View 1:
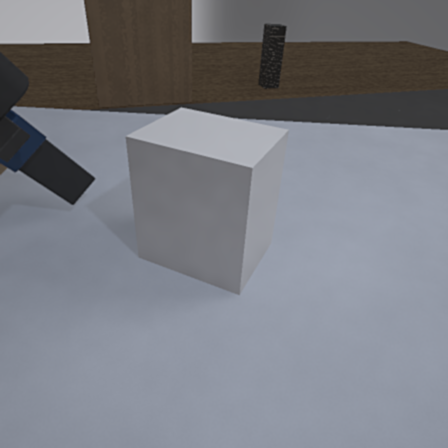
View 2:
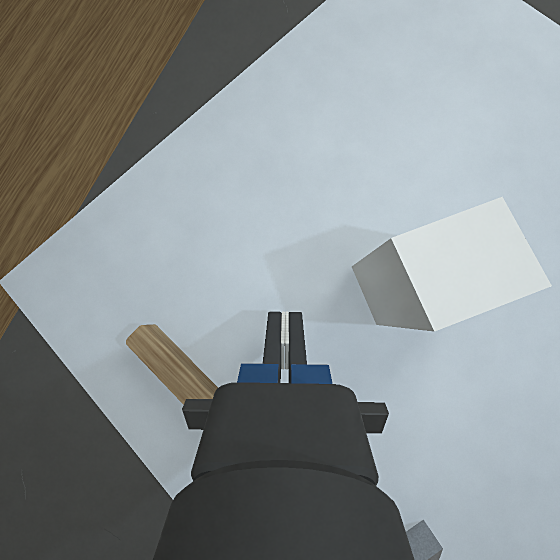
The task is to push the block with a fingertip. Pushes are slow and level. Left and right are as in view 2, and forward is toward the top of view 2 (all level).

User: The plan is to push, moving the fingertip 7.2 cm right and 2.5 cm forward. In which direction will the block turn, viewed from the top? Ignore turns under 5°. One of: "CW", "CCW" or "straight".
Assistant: straight
